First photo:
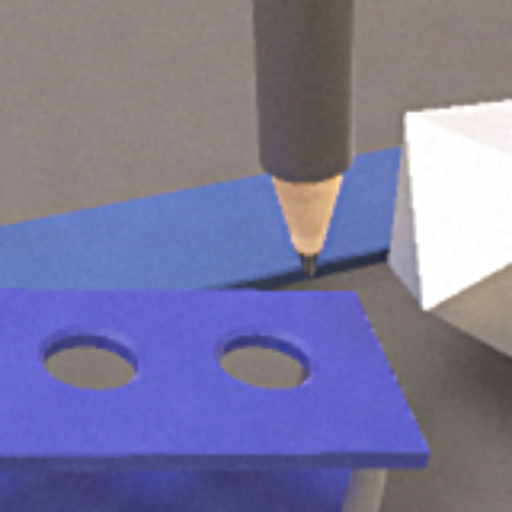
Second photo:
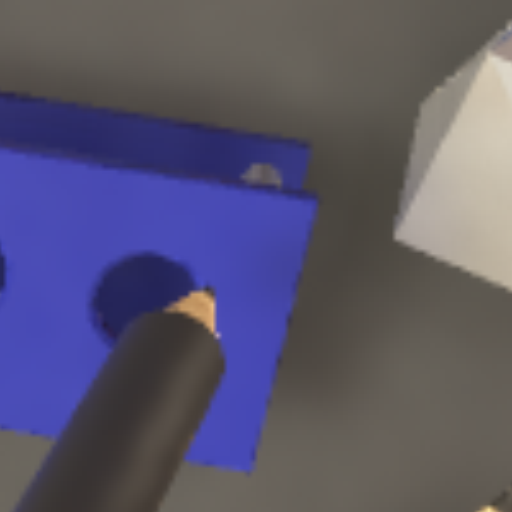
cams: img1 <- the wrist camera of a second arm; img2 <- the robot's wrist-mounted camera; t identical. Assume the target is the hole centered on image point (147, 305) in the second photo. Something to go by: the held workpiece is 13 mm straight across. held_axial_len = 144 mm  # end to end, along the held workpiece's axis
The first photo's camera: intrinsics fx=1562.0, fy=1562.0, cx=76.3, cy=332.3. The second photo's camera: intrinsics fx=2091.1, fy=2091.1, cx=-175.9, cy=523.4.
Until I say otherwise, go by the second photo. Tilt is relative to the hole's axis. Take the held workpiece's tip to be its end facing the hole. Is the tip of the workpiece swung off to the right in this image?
Yes.
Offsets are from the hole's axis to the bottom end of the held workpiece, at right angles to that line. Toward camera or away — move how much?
6 mm away from the camera.
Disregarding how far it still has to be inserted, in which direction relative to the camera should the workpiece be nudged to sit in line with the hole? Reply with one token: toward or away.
away
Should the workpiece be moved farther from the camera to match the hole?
Yes
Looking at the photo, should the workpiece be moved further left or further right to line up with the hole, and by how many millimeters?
Further left, 8 mm
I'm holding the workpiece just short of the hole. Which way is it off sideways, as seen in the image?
Right.
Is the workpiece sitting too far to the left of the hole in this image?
No
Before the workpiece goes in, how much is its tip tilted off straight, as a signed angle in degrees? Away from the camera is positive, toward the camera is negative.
-2°
